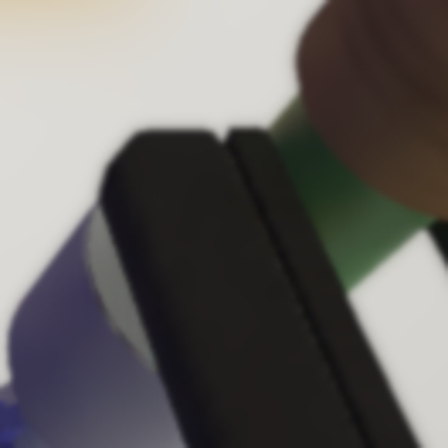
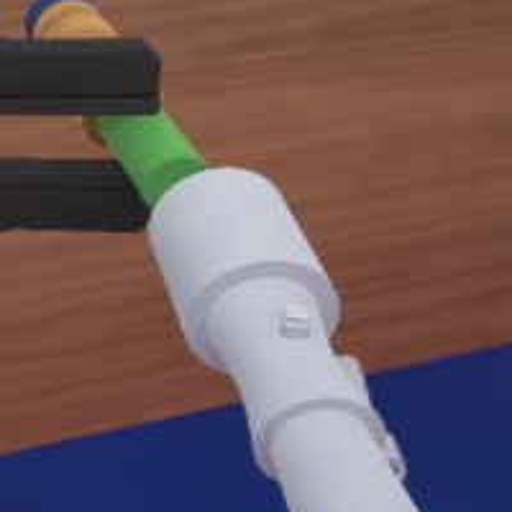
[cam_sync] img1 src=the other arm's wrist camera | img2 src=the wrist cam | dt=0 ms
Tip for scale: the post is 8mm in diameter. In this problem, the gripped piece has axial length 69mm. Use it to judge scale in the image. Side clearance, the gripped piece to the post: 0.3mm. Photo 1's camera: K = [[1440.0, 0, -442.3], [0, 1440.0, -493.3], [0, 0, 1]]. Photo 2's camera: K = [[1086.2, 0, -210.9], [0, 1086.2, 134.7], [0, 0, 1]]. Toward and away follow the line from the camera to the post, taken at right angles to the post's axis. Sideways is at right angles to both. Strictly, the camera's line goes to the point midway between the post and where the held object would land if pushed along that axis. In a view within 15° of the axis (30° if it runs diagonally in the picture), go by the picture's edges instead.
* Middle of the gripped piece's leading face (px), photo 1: (196, 280)
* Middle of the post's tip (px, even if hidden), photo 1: (252, 266)
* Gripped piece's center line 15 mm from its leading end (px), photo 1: (113, 371)
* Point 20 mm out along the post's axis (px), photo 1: (152, 368)
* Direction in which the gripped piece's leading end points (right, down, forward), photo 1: [0.12, -0.77, -0.63]
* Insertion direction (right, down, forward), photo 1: [0.02, -0.72, -0.69]
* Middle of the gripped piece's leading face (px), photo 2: (215, 221)
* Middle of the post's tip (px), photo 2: (178, 188)
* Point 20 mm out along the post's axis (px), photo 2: (244, 281)
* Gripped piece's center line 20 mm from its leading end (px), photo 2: (272, 344)
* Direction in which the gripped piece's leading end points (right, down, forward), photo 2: [0.07, -0.51, 0.86]
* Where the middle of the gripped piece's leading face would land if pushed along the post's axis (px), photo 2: (192, 190)
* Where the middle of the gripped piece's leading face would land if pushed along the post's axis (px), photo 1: (235, 238)

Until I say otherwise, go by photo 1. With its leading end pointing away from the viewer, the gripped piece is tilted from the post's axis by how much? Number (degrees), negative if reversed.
+7

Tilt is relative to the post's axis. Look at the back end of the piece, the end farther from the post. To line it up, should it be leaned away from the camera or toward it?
Away

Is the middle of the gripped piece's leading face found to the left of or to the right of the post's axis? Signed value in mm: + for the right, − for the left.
-1.6

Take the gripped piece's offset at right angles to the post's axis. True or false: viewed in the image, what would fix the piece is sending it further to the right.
True

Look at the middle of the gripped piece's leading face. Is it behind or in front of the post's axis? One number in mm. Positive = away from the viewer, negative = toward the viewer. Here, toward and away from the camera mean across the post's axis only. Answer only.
+0.6

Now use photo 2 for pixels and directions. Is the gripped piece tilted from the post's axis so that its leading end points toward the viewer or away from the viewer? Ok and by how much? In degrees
2° toward

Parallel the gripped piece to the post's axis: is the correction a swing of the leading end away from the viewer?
Yes
